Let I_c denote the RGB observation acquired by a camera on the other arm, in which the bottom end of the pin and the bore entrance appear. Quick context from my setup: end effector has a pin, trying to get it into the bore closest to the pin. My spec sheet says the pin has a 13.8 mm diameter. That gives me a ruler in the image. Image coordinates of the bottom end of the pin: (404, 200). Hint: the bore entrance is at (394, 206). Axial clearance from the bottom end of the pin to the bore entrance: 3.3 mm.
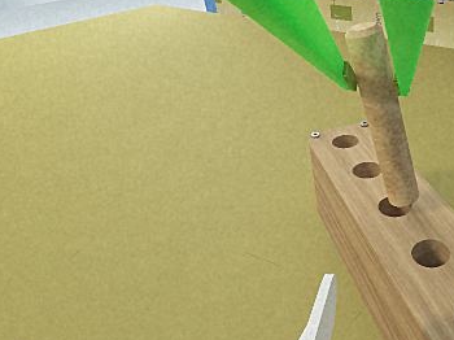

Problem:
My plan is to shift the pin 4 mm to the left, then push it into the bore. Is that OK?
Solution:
No. Swing the pin's back end 11.1 deg to the right, pivoting on its tip. Then make that move, and push it straight in.
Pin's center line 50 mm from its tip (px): (380, 98)
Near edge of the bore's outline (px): (394, 217)
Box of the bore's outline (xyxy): [377, 195, 411, 217]
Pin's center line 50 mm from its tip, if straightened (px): (404, 96)
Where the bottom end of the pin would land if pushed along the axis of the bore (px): (404, 206)
